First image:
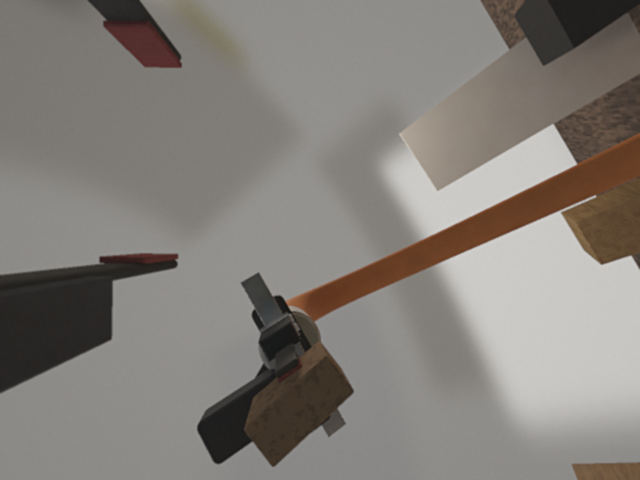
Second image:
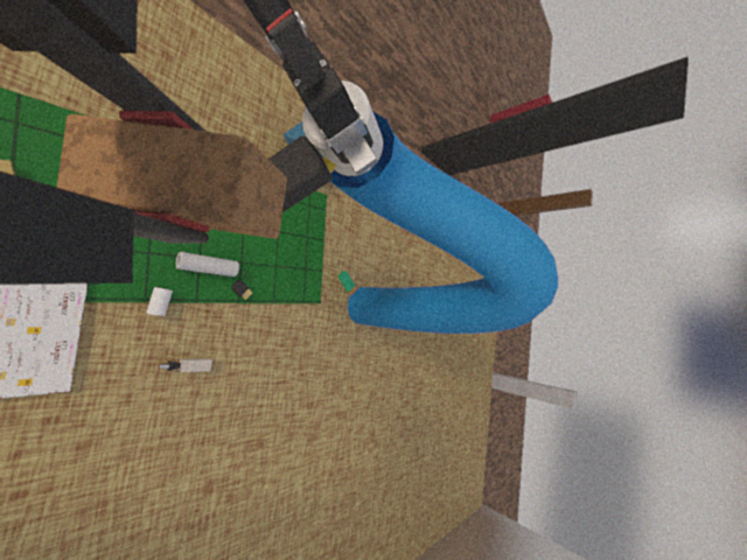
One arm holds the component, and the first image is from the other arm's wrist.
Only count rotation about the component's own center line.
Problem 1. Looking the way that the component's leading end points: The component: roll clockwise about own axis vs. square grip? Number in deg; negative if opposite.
7.6

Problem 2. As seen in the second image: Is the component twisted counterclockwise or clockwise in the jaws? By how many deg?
clockwise, 7.6°

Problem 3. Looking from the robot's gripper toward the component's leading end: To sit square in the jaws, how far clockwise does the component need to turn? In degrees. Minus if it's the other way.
-7.6
